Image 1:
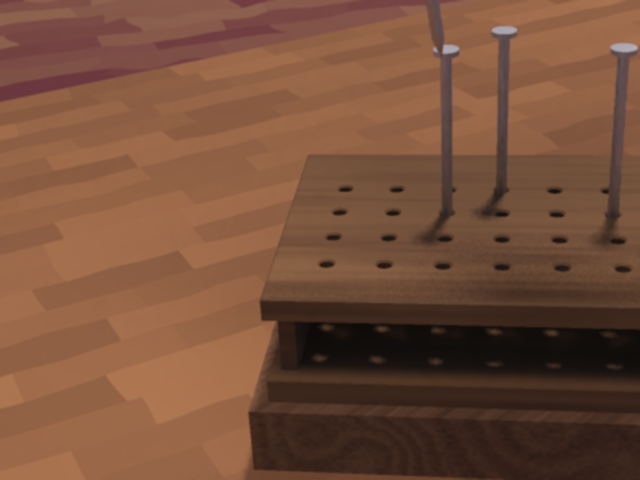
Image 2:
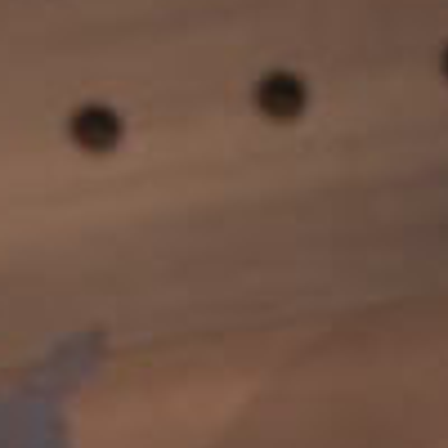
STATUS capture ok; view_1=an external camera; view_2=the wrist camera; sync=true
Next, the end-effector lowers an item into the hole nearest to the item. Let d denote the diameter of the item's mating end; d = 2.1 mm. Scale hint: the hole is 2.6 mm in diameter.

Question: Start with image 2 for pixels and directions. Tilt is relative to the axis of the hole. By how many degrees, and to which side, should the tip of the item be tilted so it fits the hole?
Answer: 8° to the left
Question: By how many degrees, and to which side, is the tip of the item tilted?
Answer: 8° to the right
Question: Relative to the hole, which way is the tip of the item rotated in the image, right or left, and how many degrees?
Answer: Right, 8 degrees
